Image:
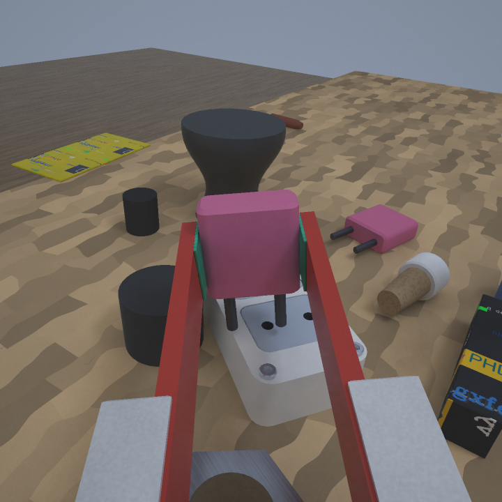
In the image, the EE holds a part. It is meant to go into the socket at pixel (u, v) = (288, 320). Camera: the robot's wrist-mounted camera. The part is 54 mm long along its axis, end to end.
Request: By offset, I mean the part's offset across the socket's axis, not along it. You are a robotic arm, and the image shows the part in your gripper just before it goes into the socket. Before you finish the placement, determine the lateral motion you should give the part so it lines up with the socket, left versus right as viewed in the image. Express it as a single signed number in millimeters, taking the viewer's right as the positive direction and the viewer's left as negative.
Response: +12.5 mm
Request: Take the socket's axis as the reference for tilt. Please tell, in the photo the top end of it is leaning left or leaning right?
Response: left
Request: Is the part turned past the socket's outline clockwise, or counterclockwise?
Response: clockwise
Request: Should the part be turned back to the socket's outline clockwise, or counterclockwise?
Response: counterclockwise
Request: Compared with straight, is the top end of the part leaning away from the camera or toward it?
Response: Away
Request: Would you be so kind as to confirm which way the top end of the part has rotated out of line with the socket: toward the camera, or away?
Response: Away
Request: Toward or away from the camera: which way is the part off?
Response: Toward the camera
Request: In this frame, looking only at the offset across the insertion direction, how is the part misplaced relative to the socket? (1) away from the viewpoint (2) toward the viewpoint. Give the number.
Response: 2
